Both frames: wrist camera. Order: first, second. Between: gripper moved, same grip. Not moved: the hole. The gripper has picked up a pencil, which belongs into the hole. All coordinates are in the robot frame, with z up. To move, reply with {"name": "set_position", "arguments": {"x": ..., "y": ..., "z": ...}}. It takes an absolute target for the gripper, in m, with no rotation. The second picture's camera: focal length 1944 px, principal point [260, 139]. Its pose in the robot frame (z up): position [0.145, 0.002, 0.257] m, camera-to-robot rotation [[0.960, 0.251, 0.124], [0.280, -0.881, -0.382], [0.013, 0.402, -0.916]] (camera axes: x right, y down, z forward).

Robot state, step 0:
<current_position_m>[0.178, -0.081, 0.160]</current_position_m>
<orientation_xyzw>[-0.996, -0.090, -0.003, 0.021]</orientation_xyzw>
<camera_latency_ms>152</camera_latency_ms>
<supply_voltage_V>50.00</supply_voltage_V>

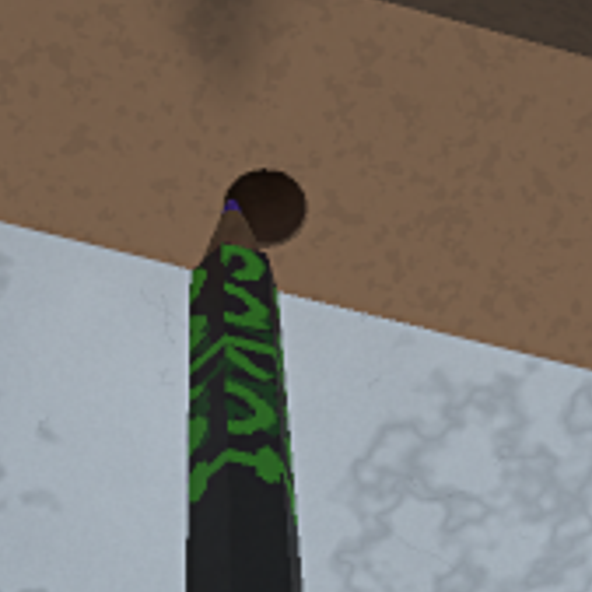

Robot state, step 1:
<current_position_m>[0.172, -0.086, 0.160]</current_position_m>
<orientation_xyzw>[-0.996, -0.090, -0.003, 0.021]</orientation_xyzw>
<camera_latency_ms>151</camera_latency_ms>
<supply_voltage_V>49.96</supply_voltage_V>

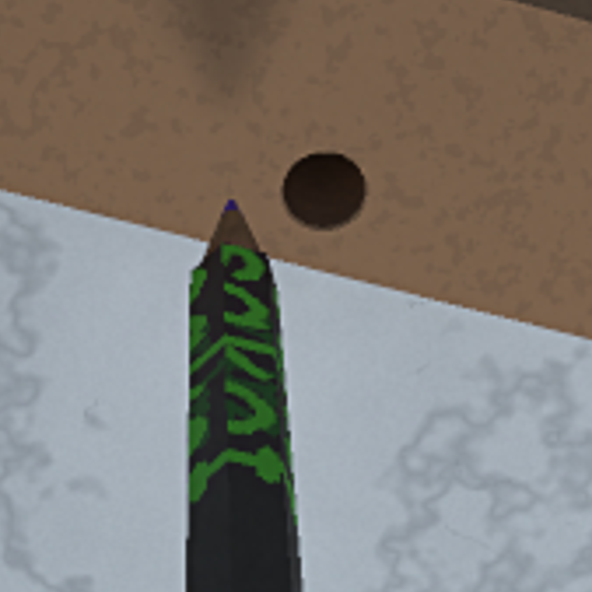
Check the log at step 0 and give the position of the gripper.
[0.178, -0.081, 0.160]
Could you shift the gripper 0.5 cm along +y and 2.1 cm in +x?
{"name": "set_position", "arguments": {"x": 0.193, "y": -0.081, "z": 0.160}}
